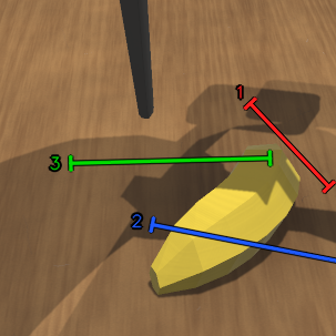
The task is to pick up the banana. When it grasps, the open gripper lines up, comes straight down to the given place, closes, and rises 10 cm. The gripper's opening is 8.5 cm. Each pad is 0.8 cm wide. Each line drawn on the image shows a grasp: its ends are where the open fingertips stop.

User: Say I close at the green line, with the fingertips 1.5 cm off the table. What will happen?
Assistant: A finger hits the banana on the way in.
